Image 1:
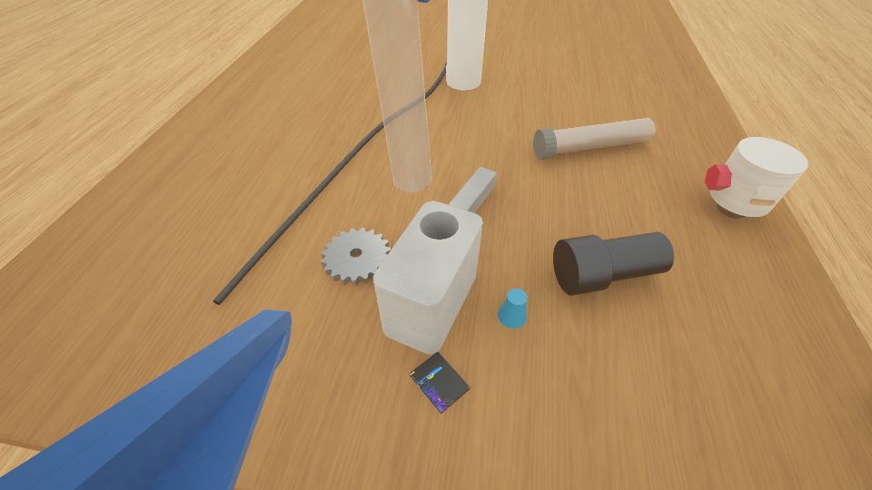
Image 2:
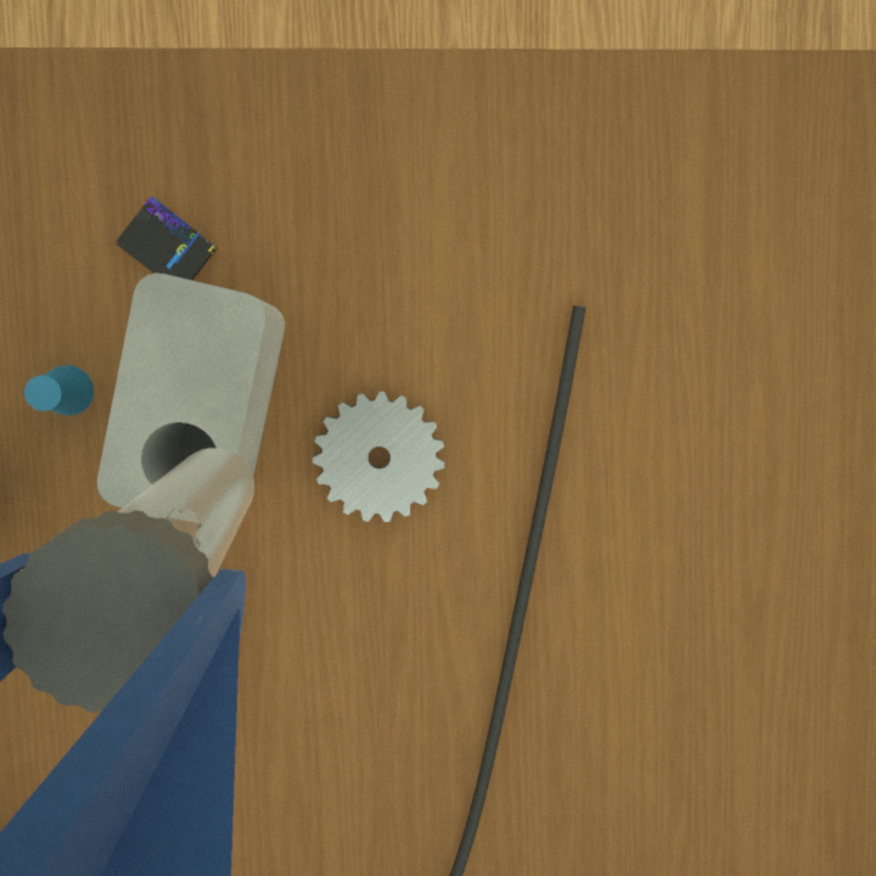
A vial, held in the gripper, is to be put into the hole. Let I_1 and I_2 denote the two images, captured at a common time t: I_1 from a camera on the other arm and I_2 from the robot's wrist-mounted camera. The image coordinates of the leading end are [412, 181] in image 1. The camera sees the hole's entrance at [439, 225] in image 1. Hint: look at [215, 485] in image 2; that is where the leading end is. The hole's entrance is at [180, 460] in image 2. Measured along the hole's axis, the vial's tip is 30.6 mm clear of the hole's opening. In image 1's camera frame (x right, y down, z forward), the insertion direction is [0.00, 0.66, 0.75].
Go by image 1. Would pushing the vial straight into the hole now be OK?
Not yet. Tilt the vial's back end 3.4° right, pivoting on its leading end. Shift the vial 16 mm right and 8 mm toward the camera. Then guide it straight in.
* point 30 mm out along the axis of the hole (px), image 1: [439, 190]
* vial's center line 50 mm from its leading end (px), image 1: [403, 105]
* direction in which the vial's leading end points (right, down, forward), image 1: [0.06, 0.67, 0.74]
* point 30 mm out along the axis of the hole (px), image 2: [155, 473]
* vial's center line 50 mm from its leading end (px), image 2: [186, 520]
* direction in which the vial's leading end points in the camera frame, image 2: [-0.15, -0.11, 0.98]
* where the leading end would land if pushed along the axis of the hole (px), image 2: [233, 471]
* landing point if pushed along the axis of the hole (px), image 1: [414, 216]
